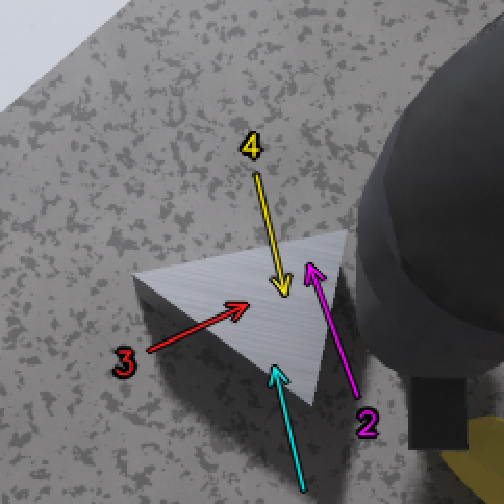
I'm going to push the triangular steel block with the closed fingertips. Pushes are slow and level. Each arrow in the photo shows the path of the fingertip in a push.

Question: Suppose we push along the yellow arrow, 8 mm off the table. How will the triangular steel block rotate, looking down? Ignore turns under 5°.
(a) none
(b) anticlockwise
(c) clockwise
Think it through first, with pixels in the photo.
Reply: The push goes from [256, 174] to [284, 293].
In the photo, it goes mostly down.
The center of mass is at [260, 311]. Projected to the push's height, it's at [259, 316].
The push's line passes right of the center of mass.
Pushing down, right of the center of mass, turns it clockwise.
Answer: c
